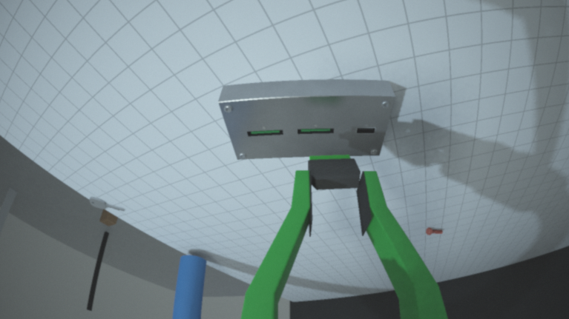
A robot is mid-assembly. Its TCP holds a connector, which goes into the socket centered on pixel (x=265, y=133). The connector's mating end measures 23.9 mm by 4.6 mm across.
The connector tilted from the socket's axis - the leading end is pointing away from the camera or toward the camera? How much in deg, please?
away, 21°

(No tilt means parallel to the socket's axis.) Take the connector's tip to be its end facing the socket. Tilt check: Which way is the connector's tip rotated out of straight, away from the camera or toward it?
The tip is rotated 21° away from the camera.

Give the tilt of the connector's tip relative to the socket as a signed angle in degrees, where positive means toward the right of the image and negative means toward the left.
-3°

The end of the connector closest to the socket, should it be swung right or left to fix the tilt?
It should be swung right.

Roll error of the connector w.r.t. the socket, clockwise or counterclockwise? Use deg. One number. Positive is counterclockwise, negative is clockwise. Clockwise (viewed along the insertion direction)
-3

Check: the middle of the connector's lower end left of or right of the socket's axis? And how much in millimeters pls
right, 40.4 mm

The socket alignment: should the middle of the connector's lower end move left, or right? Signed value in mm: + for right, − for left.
-40.4

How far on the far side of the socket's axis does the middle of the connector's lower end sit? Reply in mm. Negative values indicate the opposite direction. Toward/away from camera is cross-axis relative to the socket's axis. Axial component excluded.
-5.8

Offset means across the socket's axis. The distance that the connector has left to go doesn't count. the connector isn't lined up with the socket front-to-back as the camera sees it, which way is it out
forward, toward the camera
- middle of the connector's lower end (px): (329, 158)
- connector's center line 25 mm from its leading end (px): (337, 182)
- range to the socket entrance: 18.7 cm
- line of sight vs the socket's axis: 45°
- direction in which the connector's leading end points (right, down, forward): [-0.06, -0.61, 0.79]
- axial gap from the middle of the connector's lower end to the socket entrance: 26.7 mm
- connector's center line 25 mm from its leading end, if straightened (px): (332, 194)
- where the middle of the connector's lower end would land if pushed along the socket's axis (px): (326, 127)
